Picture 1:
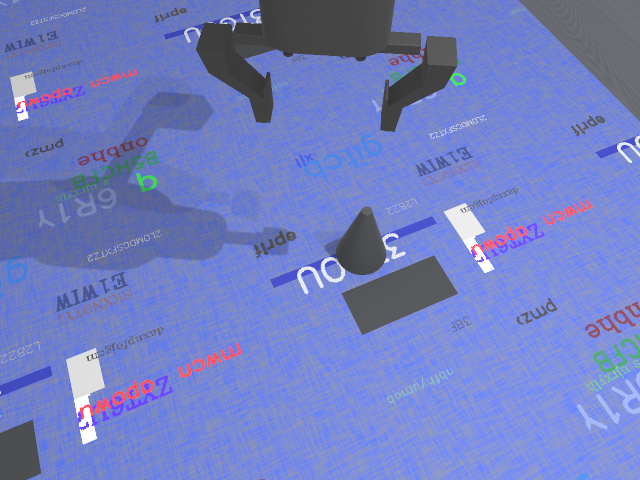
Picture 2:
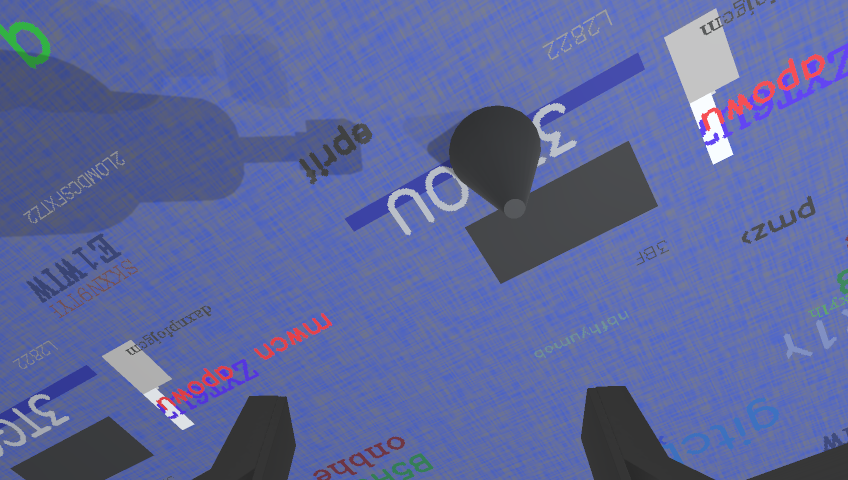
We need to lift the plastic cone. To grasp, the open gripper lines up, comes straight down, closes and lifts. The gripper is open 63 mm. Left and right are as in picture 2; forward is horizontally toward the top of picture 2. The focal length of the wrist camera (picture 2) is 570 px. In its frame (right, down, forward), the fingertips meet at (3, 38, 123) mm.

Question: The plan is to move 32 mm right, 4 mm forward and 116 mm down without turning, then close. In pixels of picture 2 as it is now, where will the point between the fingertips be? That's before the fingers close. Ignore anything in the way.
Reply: (510, 191)

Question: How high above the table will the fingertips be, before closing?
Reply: 48 mm

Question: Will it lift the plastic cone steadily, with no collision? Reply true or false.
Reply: true
